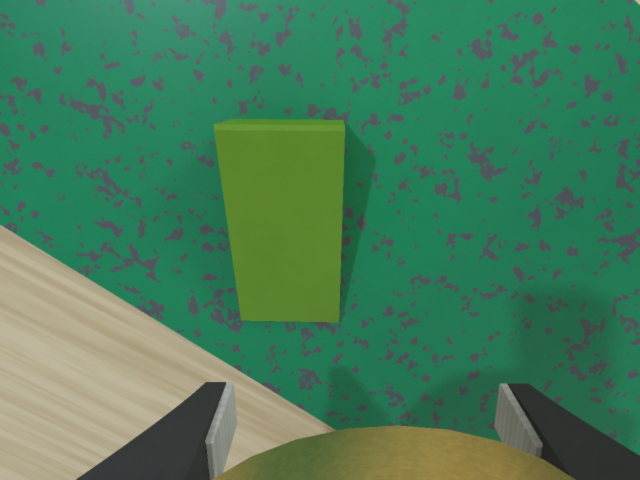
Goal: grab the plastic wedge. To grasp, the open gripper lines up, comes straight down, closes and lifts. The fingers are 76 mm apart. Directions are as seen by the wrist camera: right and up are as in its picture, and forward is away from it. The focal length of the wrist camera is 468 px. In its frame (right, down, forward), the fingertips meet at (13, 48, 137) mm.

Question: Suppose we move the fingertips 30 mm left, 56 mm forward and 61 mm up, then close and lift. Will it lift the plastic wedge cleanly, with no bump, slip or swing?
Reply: Yes

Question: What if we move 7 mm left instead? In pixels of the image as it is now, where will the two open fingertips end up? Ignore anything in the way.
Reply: (213, 402) and (473, 404)

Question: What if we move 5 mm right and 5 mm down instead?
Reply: (251, 420) and (512, 423)

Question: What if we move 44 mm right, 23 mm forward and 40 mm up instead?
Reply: (375, 262) and (599, 262)

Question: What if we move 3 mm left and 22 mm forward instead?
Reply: (238, 380) and (463, 381)

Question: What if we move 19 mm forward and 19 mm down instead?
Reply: (246, 440) and (474, 442)

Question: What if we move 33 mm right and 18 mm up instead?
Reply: (347, 341) and (609, 342)

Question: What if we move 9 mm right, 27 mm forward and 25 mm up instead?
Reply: (276, 303) and (493, 304)
